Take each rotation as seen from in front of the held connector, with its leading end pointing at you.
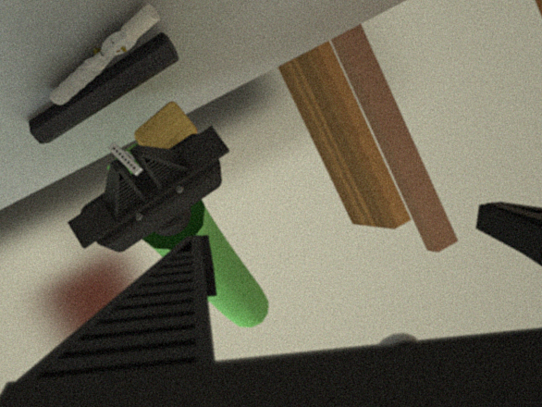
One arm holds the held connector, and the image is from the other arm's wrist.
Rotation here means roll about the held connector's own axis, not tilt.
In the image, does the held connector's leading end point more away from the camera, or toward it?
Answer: toward
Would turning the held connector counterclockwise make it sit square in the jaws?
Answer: no
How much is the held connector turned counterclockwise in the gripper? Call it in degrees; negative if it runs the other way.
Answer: +12
